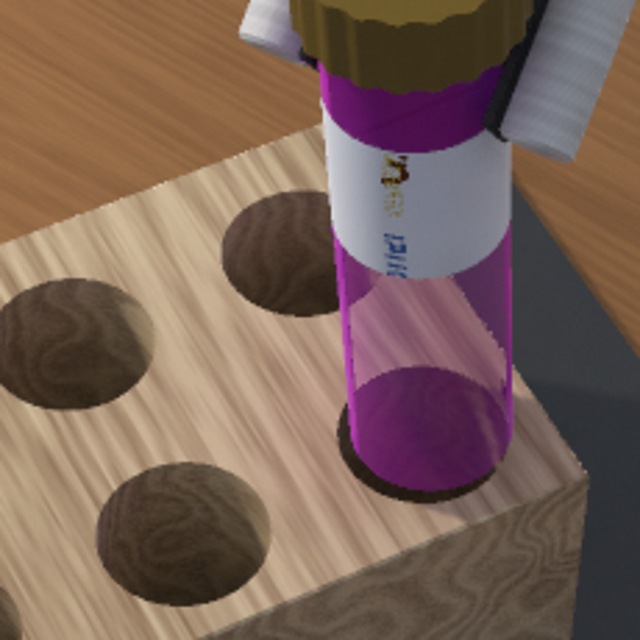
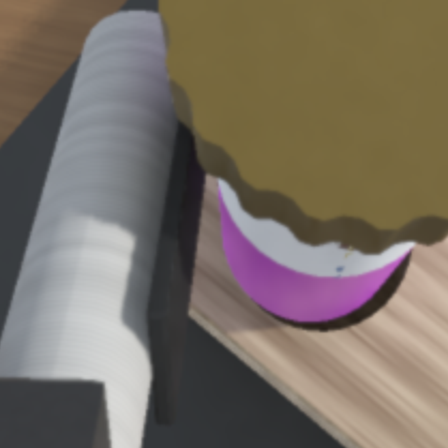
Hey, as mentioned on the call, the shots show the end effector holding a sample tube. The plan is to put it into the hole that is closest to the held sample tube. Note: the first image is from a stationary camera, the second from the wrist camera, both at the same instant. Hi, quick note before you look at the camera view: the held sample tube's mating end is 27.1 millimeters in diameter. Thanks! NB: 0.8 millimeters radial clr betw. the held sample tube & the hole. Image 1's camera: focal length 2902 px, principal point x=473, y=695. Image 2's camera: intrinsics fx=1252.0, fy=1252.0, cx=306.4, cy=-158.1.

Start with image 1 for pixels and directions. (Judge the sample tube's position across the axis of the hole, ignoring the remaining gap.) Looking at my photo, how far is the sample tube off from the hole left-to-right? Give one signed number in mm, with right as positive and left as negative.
+1 mm

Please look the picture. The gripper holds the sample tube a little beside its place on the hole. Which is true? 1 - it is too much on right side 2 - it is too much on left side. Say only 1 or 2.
1

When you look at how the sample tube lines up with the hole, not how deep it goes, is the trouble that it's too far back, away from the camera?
No

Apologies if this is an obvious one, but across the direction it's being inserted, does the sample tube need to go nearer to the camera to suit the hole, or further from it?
further

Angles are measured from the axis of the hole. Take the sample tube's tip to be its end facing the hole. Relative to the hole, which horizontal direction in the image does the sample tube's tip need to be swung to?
Left

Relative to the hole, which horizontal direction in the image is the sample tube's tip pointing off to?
Right
